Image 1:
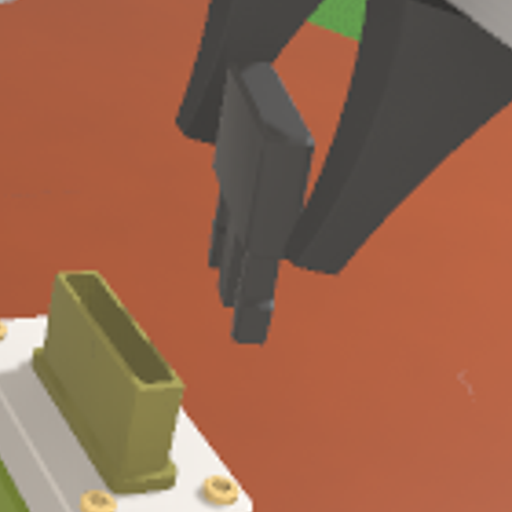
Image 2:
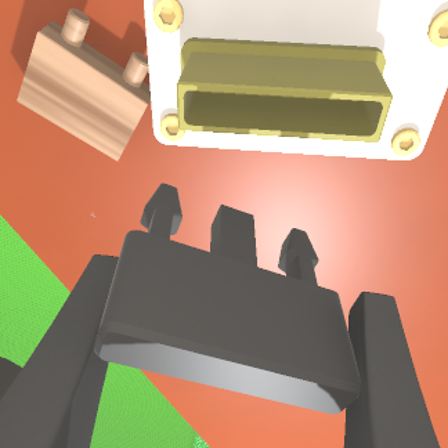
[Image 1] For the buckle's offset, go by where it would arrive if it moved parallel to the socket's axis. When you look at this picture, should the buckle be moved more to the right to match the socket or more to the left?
left
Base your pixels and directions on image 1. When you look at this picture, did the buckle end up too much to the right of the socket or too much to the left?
right
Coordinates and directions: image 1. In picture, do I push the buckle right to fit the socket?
No
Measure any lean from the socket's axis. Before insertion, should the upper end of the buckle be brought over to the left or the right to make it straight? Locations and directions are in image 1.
right
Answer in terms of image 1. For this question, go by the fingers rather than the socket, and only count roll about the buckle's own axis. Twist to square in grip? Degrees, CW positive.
-17.2°
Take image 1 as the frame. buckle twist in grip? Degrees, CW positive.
+17.2°
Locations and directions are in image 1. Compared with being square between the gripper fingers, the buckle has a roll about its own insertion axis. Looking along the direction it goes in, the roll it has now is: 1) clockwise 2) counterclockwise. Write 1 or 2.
1
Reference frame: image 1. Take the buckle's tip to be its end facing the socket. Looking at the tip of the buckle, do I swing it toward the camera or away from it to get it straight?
Away
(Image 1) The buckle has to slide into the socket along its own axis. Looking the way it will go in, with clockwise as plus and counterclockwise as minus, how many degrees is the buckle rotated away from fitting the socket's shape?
+19.4°
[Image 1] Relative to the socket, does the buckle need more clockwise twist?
No.
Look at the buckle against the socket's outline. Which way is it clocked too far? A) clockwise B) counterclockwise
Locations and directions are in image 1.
A
